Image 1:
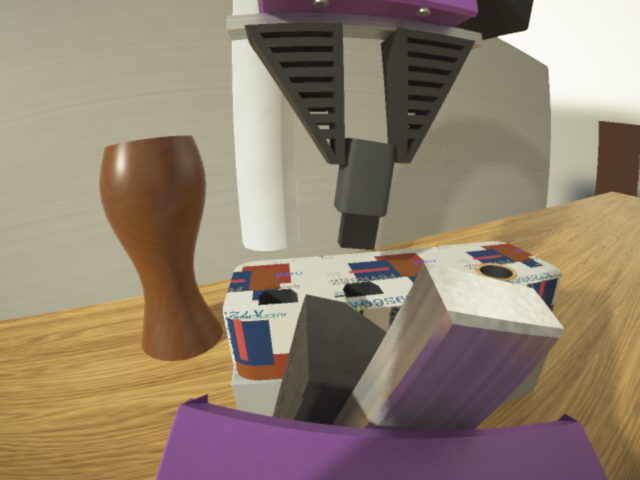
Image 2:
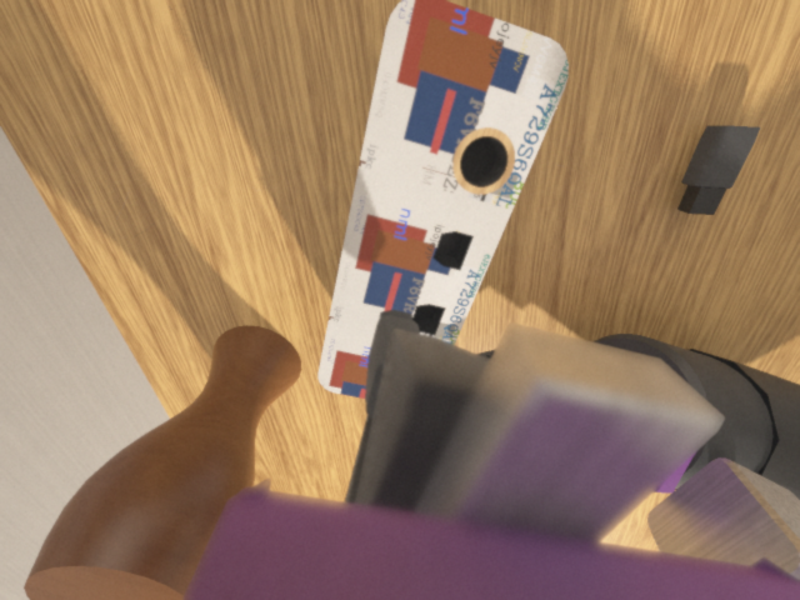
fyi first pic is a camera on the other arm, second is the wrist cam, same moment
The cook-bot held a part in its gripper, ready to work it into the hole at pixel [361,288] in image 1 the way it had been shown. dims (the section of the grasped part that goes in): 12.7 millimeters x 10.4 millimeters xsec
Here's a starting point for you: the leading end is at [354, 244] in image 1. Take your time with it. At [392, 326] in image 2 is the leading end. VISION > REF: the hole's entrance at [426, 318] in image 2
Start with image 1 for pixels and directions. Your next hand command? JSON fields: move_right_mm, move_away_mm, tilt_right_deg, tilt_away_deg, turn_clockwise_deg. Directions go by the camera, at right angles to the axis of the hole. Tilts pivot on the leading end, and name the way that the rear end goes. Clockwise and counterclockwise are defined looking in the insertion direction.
{"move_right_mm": 2.8, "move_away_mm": -13.6, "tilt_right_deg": -9, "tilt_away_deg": -2, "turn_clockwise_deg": 0}
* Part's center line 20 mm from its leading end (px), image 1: [362, 192]
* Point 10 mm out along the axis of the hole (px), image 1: [362, 262]
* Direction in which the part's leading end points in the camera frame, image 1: [-0.12, 0.95, 0.28]
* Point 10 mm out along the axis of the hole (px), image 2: [428, 333]
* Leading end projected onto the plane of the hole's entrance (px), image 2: [392, 309]
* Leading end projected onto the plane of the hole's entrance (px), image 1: [354, 273]
